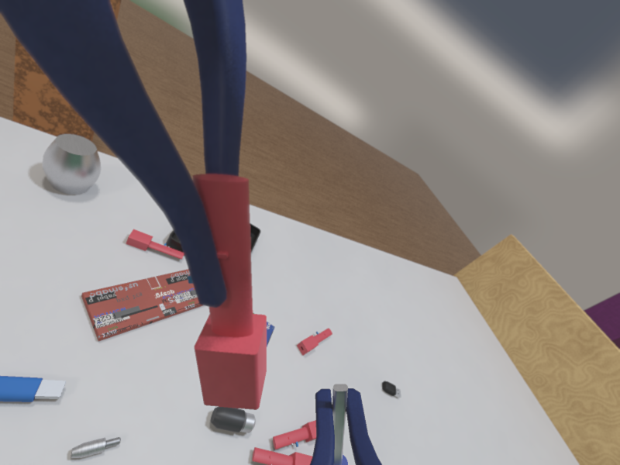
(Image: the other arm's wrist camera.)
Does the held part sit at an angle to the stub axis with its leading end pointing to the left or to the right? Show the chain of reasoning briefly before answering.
Leading end at (237, 385)
50 mm back along its center line: (226, 255)
If it were straight, that would be at (213, 250)
The difference has a component of 14.4 px to the right
At about 4.22 px/mm, that's 14.4 / 4.22 = 3.4 mm
Its tail end leans asin(3.4 / 50) = 4° that way, so its leading end points to the left
Final answer: Left
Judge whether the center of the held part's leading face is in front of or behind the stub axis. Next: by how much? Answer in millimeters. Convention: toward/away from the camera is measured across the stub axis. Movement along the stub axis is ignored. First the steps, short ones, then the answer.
Leading end at (237, 385), stub at (340, 387)
Gap along the axis ≈ 9.5 mm
Pushed straight on, it lands at (240, 404)
Its miss has a component of 7.4 px toward the viewer
Scale that way ≈ 2.72 px/mm
Offset = 7.4 / 2.72 = 2.7 mm
Final answer: 2.7 mm in front
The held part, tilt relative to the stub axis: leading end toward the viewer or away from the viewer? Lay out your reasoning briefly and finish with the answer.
If it were straight, the held part would be seen about 38° from end-on
It's seen about 35° from end-on
Its tail end leans 38 - 35 = 3° toward the viewer, so its leading end points away from the viewer
Final answer: Away
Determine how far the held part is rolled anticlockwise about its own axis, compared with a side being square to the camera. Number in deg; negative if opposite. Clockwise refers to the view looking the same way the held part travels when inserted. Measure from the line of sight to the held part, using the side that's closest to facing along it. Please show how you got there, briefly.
Across its leading end, its midline runs from (210, 383) to (263, 388)
Square to the camera, that would run from (209, 391) to (263, 380)
So it's rolled about 19° clockwise
Final answer: -19
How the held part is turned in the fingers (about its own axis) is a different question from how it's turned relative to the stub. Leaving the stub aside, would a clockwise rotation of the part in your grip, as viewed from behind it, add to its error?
No
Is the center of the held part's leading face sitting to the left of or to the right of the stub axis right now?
Left
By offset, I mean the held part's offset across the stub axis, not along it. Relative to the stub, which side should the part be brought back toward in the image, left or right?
Right
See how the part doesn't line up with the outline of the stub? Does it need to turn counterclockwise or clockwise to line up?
counterclockwise
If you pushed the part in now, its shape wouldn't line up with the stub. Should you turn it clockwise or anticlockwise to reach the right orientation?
Turn it anticlockwise.
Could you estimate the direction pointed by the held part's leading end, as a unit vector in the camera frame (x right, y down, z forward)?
[-0.07, 0.88, 0.48]
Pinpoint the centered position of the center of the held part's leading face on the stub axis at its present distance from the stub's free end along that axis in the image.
(341, 369)
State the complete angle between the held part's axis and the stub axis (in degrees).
5
